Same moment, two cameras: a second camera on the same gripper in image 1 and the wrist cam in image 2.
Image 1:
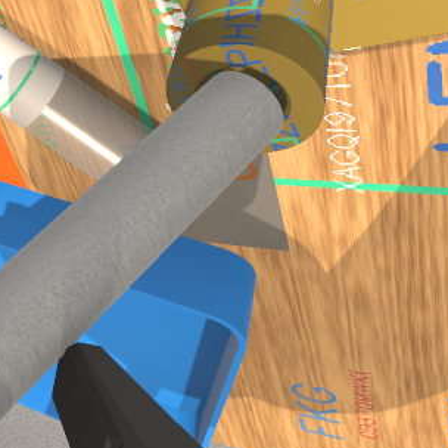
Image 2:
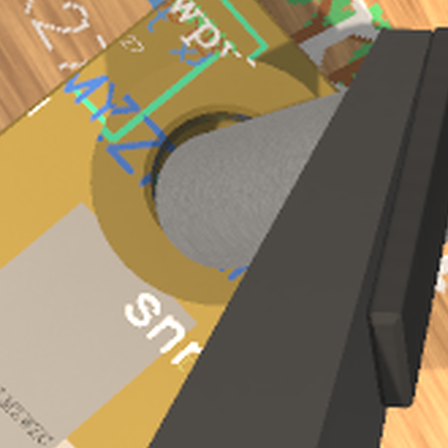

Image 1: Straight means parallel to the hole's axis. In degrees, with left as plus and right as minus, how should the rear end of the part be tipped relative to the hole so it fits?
-24°

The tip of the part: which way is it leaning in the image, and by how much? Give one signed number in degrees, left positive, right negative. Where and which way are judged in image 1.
-24°

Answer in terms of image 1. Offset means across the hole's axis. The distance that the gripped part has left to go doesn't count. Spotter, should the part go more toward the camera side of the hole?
No

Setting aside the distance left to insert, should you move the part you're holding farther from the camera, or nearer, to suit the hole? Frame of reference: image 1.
Farther

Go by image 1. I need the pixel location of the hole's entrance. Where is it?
(241, 101)

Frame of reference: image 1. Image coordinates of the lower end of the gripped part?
(244, 105)

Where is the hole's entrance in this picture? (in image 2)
(224, 181)

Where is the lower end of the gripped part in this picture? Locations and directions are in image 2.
(223, 200)

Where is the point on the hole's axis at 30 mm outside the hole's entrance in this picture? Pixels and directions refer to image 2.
(225, 174)

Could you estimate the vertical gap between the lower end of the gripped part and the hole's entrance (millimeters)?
3.3

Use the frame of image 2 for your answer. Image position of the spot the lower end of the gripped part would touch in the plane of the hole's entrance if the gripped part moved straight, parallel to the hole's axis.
(222, 200)

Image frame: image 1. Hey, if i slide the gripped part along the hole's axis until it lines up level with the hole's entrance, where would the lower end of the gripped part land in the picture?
(246, 94)
